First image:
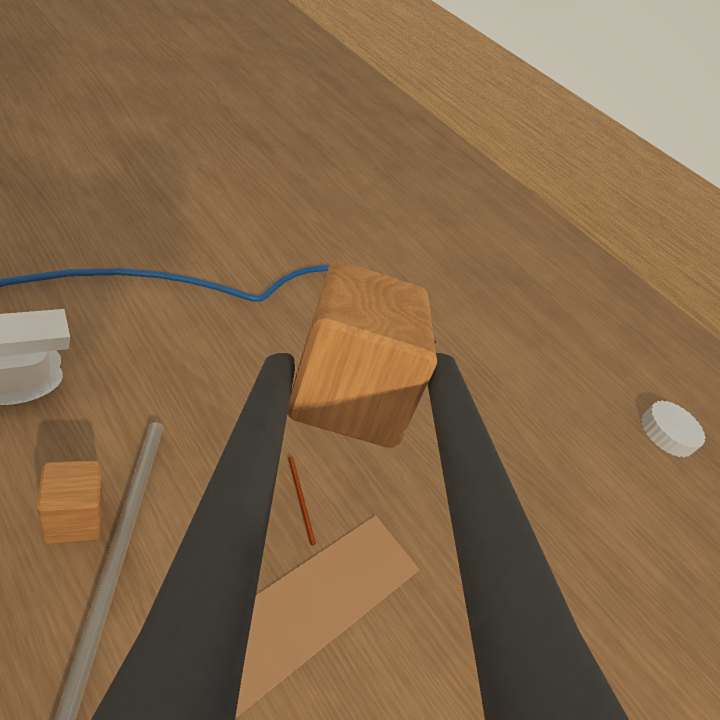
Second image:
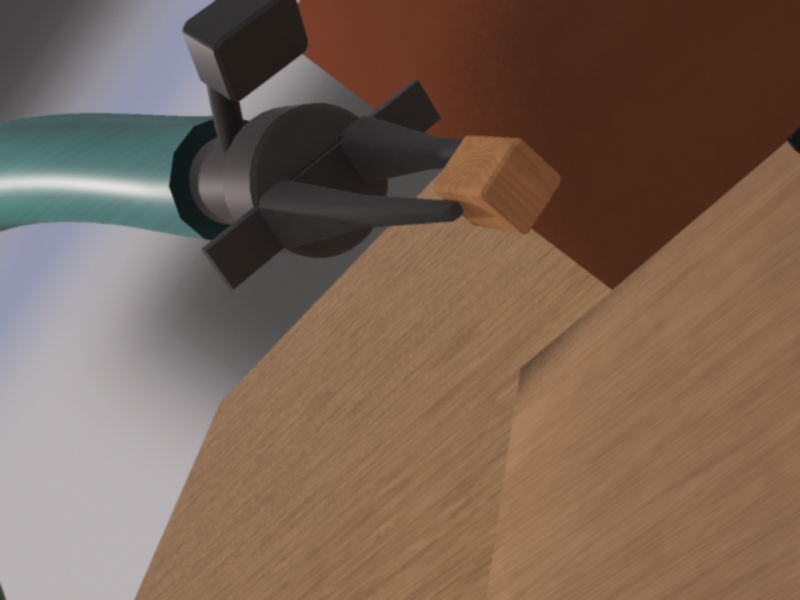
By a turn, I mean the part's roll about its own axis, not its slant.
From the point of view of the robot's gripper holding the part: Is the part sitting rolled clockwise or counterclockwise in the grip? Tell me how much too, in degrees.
18 deg clockwise
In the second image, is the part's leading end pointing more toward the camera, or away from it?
Toward
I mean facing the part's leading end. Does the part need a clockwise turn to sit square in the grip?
Yes
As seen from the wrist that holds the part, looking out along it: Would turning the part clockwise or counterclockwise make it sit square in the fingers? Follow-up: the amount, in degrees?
18 deg counterclockwise
